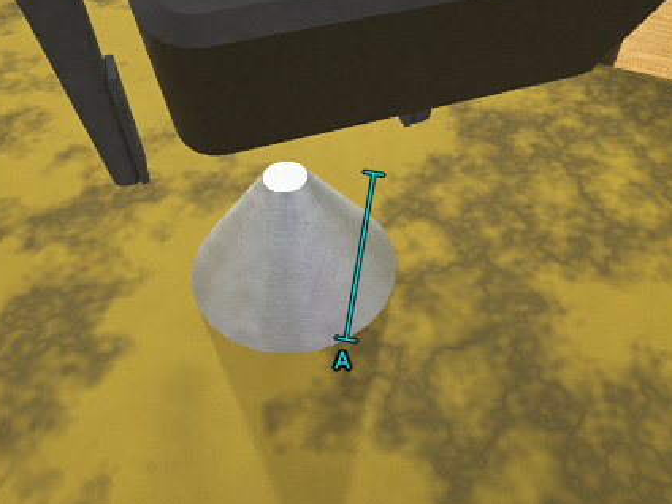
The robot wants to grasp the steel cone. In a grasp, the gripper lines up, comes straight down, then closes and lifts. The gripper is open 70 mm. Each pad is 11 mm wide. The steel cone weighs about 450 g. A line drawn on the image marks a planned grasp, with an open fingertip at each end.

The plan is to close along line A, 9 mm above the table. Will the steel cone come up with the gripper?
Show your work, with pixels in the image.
Open fingertips: (346, 339) and (373, 173)
Way in: clear.
The fingers overlap it by 16 mm from their tips.
They meet a corner or a slope.
That's too steep for friction to hold.
Answer: No
